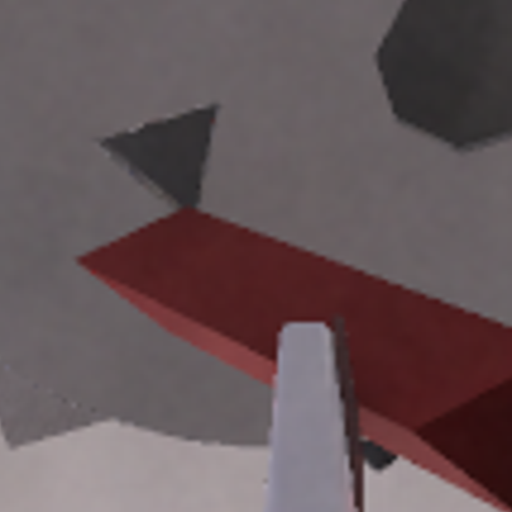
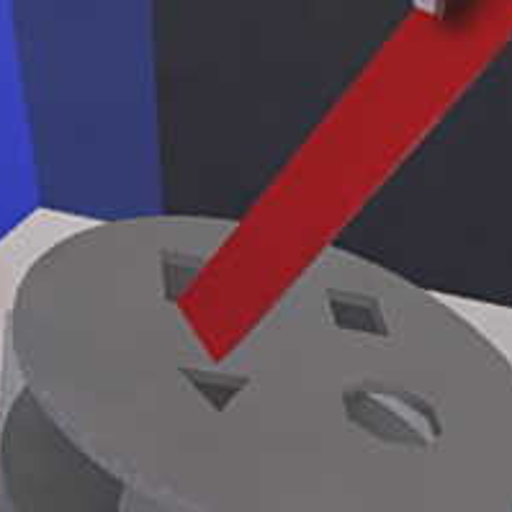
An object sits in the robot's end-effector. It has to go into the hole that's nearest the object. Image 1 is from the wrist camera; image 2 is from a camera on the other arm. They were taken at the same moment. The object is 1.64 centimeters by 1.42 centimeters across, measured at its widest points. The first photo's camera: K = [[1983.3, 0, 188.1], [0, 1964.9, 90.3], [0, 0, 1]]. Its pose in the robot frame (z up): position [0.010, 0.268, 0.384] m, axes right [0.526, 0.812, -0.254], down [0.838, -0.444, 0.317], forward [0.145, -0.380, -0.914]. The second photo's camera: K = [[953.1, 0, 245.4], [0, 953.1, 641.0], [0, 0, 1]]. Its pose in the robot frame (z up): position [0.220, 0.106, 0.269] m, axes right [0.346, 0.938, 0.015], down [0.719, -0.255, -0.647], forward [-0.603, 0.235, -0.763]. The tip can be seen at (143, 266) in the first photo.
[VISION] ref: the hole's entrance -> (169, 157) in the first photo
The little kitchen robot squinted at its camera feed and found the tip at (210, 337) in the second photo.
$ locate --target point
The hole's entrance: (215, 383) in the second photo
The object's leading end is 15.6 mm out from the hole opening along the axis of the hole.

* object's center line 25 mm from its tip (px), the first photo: (222, 303)
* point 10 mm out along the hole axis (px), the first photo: (166, 179)
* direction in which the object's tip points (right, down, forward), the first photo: [-0.38, -0.09, 0.92]
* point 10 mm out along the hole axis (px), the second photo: (226, 343)
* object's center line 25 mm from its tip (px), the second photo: (295, 239)
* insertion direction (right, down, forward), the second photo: [-0.26, 0.65, 0.72]
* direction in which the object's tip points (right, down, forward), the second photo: [-0.64, 0.55, 0.53]
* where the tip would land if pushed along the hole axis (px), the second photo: (192, 402)
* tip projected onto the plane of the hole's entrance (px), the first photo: (148, 227)

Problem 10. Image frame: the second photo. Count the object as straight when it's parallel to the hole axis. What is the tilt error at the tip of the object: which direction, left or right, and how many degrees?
Left, 24.4°

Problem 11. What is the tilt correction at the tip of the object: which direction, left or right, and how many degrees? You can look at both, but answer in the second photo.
Right, 24.4°

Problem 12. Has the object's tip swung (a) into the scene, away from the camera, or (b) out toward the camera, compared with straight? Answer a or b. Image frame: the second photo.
b

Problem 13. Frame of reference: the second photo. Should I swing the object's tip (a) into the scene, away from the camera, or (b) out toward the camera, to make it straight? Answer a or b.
a

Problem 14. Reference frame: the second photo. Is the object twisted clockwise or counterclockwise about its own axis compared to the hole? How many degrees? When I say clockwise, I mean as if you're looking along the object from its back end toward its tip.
0.9 degrees counterclockwise

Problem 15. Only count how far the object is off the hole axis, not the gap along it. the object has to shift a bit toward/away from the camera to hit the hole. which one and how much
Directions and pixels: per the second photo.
away, 9.6 mm

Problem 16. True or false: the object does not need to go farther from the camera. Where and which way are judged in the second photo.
False
